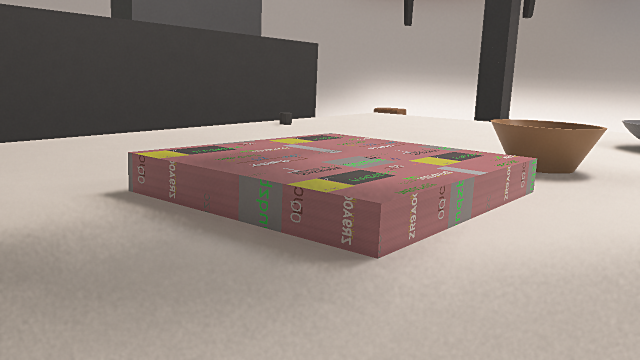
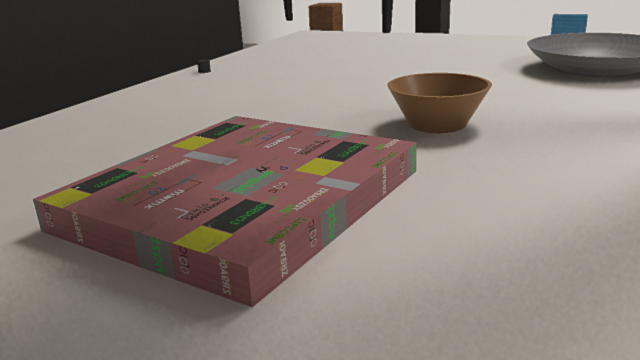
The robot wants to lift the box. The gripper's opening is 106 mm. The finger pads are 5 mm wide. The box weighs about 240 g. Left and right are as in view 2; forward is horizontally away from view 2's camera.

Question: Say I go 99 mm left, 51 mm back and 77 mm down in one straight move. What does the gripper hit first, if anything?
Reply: Nothing
